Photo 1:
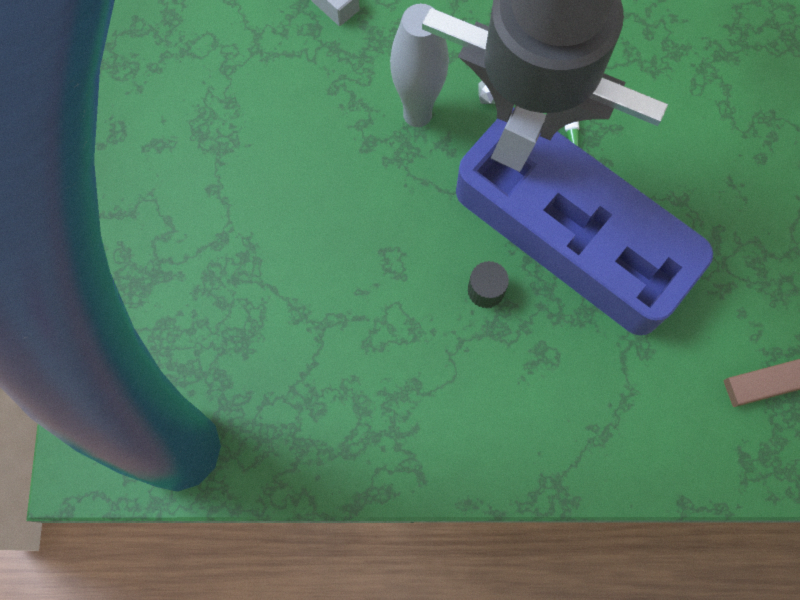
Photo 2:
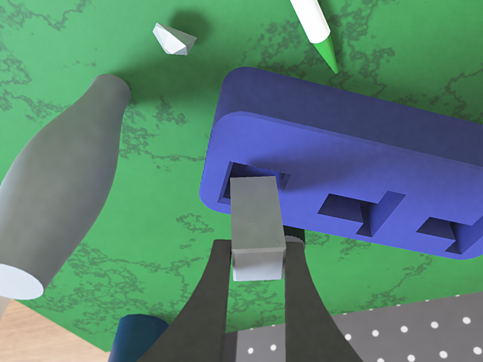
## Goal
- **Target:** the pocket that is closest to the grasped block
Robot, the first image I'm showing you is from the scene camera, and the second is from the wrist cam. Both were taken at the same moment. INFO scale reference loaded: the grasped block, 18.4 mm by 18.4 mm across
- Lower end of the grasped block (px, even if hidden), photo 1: (511,152)
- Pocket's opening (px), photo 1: (504,167)
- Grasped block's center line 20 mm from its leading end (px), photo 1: (519,136)
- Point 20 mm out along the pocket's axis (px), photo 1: (508,152)
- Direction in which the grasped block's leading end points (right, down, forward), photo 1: [-0.10, 0.28, 0.95]
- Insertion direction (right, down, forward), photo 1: [0.00, 0.28, 0.96]
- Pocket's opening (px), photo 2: (252,189)
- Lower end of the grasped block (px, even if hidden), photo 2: (252,191)
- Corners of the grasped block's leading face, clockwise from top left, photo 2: (232,177), (272,176), (271,204), (233,206)
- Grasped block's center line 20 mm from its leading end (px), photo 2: (255,227)
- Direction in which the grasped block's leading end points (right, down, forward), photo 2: [-0.04, -0.67, 0.74]
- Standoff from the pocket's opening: 7.7 mm
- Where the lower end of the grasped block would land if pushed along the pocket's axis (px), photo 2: (253,179)
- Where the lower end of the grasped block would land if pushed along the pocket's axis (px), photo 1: (509,158)
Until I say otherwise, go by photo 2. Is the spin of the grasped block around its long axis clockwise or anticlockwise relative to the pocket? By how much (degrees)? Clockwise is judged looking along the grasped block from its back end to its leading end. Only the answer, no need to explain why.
15° anticlockwise
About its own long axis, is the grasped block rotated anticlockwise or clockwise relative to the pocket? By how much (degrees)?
15° anticlockwise
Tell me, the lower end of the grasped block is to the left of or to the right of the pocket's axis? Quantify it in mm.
0.0 mm
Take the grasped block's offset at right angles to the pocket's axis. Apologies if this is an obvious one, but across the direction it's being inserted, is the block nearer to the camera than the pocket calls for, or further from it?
nearer
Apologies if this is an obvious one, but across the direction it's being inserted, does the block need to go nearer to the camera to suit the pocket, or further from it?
further
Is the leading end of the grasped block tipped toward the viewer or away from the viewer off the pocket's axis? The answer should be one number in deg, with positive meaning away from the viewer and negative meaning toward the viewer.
3
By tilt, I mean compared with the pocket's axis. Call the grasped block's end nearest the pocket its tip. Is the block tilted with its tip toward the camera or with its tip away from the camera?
It's tilted 3° with its tip away from the camera.
